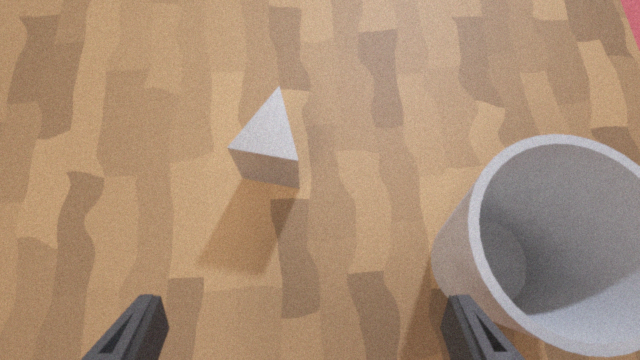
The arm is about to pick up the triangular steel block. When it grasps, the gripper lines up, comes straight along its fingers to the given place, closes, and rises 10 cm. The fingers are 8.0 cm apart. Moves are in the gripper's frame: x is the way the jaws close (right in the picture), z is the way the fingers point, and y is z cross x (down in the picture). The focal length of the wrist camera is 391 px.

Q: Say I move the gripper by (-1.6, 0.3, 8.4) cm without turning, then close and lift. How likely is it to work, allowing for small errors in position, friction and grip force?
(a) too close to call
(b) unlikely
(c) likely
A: a

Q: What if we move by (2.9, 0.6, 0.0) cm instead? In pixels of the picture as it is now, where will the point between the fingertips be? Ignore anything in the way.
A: (404, 324)

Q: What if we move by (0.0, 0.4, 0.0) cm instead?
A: (306, 319)

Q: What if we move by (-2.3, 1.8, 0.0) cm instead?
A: (230, 350)

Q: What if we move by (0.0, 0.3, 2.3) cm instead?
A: (306, 263)

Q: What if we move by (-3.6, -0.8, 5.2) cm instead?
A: (213, 189)
